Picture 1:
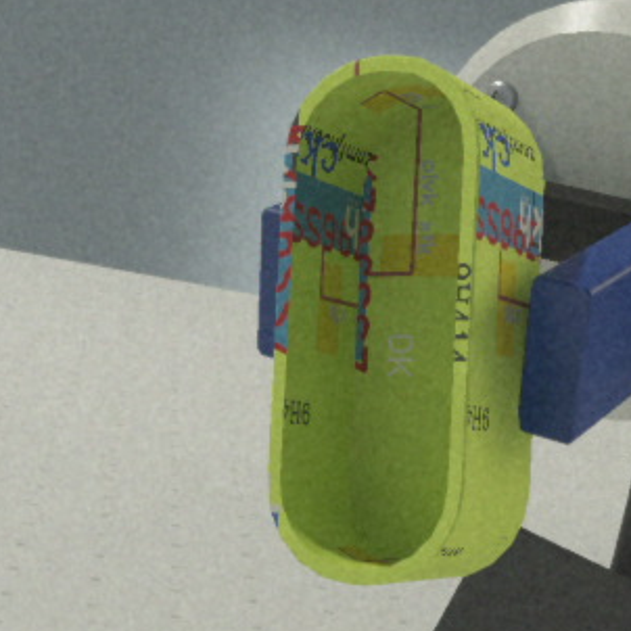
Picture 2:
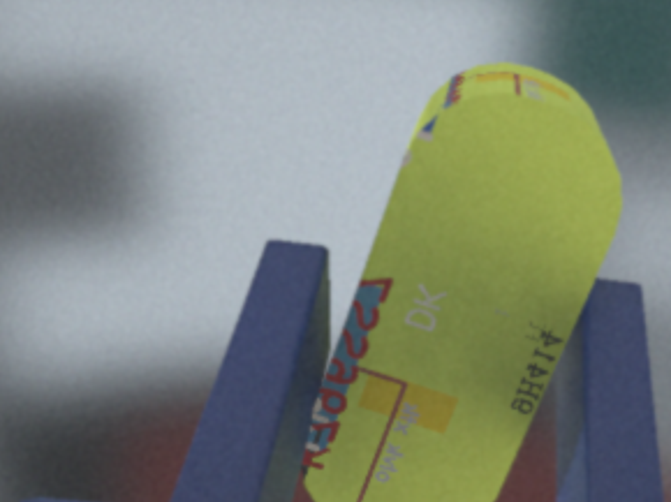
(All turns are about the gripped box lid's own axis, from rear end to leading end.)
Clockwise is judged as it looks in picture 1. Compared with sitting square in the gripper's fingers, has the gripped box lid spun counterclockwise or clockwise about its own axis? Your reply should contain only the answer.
Counterclockwise
